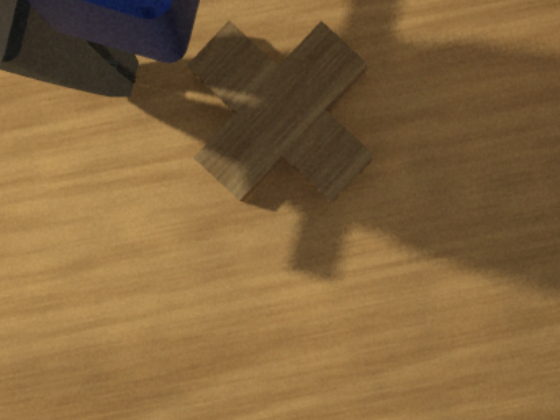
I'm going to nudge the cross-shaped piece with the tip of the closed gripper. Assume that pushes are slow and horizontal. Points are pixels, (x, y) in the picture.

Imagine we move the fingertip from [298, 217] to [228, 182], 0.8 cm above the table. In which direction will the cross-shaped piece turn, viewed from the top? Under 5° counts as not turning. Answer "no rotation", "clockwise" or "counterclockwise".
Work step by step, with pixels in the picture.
In the picture, it goes mostly left.
The center of mass is at [282, 115].
The push's line passes below the center of mass.
Pushing left, below the center of mass, turns it clockwise.
Answer: clockwise
